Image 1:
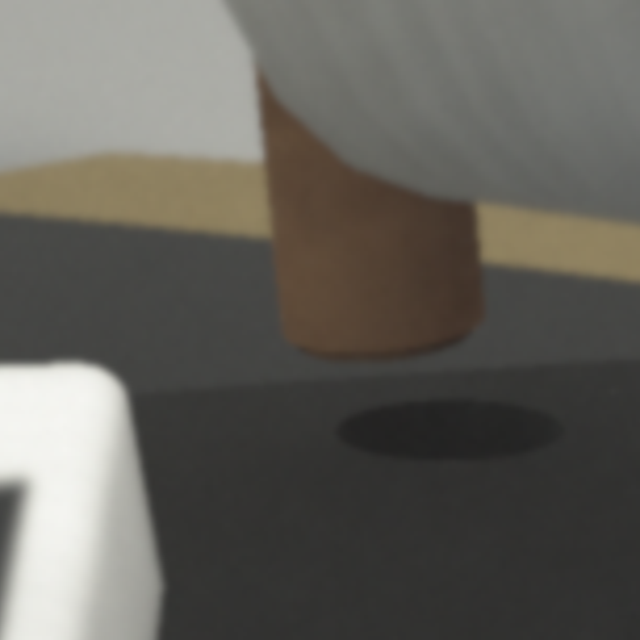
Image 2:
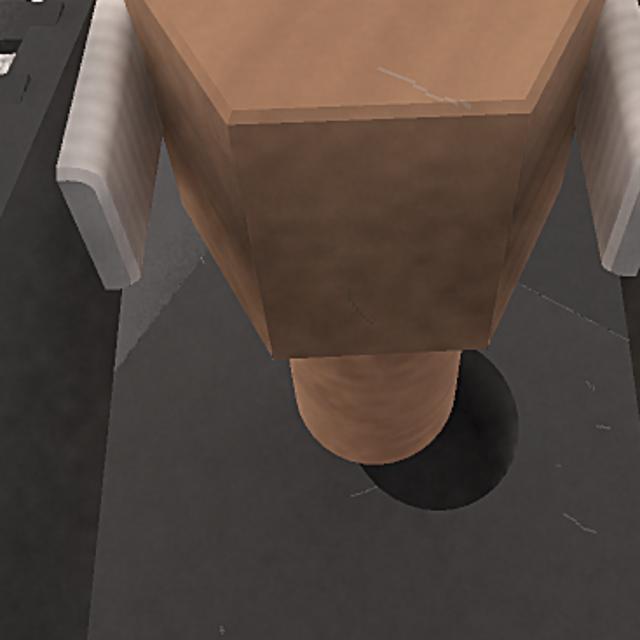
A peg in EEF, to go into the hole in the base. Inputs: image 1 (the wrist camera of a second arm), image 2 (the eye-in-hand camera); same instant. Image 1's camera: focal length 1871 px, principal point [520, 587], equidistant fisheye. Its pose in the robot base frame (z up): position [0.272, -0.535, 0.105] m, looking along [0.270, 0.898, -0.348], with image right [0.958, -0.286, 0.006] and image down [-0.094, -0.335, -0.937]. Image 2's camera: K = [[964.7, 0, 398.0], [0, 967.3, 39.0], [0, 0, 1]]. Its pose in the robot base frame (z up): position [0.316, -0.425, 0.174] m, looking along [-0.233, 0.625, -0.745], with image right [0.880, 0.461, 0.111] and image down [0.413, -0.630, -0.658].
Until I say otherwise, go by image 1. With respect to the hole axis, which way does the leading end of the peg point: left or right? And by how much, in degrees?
Right, 4°
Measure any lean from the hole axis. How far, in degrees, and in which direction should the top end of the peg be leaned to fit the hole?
4° to the right
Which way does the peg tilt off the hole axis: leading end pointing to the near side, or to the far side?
Far side
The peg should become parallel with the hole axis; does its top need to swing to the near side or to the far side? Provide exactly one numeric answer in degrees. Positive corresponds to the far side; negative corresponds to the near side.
3
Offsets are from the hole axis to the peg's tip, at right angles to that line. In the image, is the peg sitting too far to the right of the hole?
No
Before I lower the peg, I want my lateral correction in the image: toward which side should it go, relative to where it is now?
The right.
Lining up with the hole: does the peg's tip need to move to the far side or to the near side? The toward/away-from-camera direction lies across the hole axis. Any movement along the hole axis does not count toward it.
Far side
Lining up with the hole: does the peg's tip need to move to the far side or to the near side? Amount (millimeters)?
Far side, 5.4 mm
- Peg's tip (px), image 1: [385, 336]
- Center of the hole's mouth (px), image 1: [449, 428]
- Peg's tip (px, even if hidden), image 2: [375, 386]
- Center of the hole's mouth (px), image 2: [433, 417]
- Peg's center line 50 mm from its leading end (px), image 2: [372, 99]
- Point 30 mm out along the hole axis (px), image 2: [477, 300]
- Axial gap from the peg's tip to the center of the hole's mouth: 9.6 mm
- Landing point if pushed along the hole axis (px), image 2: [367, 418]
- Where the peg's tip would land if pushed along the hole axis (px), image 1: [387, 446]
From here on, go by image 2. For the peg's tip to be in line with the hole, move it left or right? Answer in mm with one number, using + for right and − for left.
7.2
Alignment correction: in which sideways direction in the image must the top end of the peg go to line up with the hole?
Right
